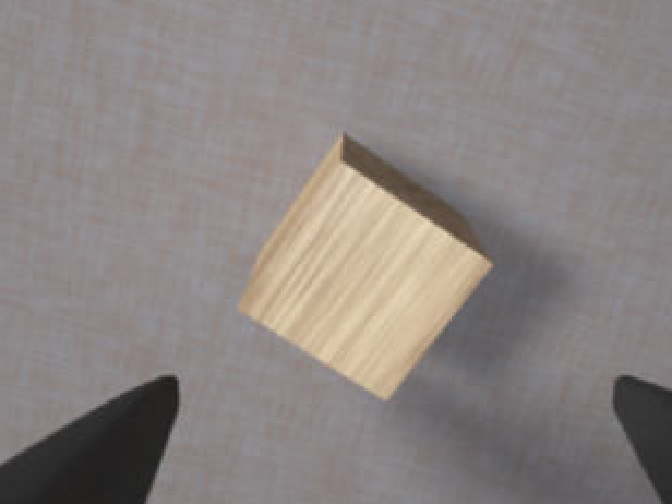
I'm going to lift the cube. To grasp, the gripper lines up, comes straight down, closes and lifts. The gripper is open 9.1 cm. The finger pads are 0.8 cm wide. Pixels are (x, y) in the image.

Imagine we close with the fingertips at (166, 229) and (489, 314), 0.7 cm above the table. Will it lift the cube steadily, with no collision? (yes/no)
yes
